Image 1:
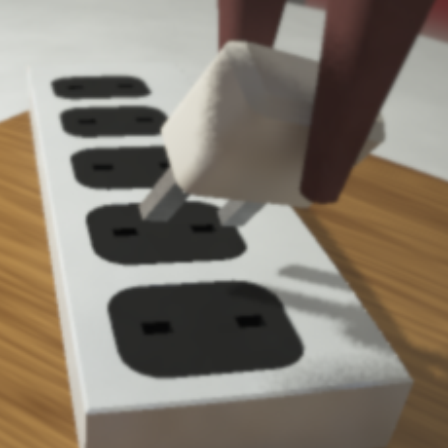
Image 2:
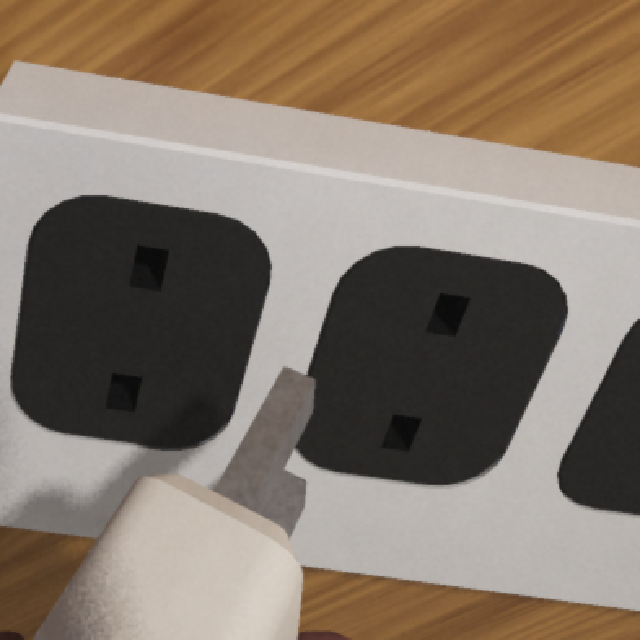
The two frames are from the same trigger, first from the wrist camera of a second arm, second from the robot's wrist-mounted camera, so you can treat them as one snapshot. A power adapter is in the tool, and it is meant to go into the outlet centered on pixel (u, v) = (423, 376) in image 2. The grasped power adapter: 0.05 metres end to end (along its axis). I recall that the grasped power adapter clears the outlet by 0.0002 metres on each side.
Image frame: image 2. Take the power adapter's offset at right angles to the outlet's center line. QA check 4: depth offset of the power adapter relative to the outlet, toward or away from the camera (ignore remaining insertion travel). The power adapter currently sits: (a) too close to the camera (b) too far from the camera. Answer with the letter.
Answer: a
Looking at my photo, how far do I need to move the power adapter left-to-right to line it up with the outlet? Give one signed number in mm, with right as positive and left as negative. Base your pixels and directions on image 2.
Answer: +18.9 mm
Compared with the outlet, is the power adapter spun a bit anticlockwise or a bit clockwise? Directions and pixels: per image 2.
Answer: anticlockwise
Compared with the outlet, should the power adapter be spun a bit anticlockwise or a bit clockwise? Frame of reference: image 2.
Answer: clockwise
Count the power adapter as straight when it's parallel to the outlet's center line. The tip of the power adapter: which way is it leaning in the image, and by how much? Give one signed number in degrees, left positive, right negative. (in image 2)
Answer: -34°
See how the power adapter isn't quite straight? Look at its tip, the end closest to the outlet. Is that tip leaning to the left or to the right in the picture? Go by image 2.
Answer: Right
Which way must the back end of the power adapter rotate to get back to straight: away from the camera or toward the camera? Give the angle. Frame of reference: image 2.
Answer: Toward the camera, 4°
